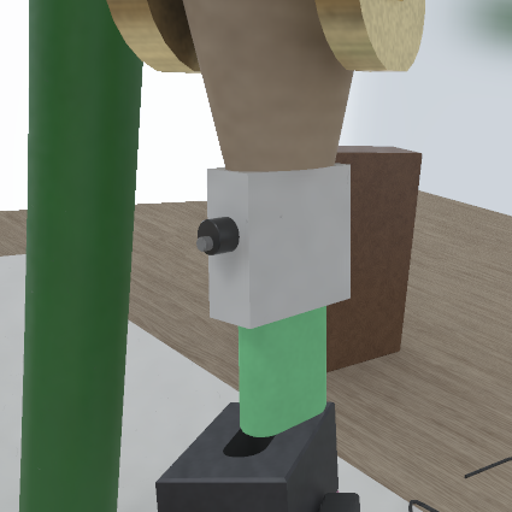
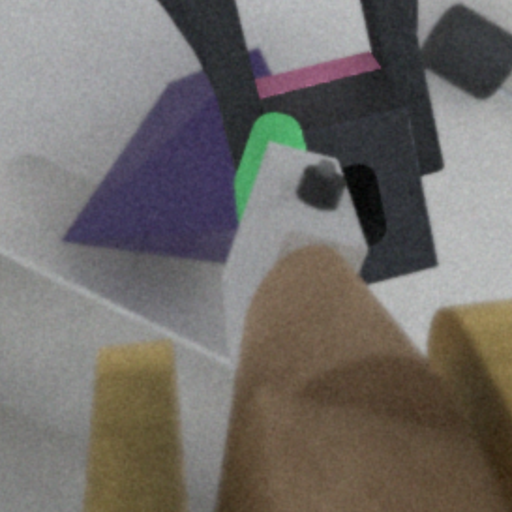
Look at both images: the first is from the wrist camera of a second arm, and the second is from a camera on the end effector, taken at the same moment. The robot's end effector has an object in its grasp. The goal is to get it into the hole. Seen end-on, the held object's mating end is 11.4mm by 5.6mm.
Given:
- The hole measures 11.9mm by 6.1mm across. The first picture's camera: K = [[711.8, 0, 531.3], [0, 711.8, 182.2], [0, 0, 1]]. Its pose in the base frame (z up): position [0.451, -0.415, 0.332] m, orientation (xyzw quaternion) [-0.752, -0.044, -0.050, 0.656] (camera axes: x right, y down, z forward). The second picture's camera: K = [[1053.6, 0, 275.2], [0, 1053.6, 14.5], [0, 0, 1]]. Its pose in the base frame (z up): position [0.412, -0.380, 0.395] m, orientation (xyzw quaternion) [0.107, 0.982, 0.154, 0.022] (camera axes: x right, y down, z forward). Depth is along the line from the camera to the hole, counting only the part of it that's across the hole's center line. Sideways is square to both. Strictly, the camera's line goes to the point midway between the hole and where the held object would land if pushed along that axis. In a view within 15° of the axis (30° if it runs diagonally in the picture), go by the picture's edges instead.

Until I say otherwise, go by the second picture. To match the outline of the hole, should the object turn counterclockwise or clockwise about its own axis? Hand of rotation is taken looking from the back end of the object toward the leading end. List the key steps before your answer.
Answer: Across its leading end, its midline runs from (244, 150) to (288, 162)
Matched to the hole, that would run from (244, 162) to (289, 151)
So it's rolled about 31° clockwise
So: Counterclockwise
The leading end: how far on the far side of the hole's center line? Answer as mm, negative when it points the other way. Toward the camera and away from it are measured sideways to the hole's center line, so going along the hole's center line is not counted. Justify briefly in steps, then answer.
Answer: The second picture: leading end at (267, 156), hole at (358, 206)
The first picture: leading end at (284, 418), hole at (254, 436)
Let g be the gap along the axis, d the offset away from the second picture's camera, and s the offset to the right in the second picture
s ≈ -8.2 mm
In the second picture it looks -9.3 mm out along the axis: 0.47 g + 0.88 d + 0.06 s = -9.3
In the first picture it looks 1.5 mm out along the axis: 0.9 g + 0.42 d + 0.12 s = 1.5
Solving: g = 9.9 mm, d = -15.3 mm
So: -15.3
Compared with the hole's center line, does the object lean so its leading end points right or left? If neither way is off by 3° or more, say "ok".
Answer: ok
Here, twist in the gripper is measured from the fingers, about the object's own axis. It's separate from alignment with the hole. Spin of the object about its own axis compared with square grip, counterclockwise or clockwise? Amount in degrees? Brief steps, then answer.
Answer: Across its leading end, its midline runs from (244, 150) to (288, 162)
Square in the fingers, that would run from (243, 158) to (290, 154)
So it's rolled about 21° clockwise
So: 21° clockwise
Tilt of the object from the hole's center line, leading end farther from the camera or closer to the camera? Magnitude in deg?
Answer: 1° closer
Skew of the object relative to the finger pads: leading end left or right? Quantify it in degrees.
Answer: 2° right
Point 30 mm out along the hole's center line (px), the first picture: (242, 239)
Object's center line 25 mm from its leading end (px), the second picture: (289, 273)
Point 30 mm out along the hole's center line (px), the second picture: (417, 338)
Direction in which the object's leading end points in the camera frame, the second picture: [-0.09, -0.30, 0.95]
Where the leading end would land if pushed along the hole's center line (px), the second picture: (257, 124)
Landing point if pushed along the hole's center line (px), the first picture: (288, 491)
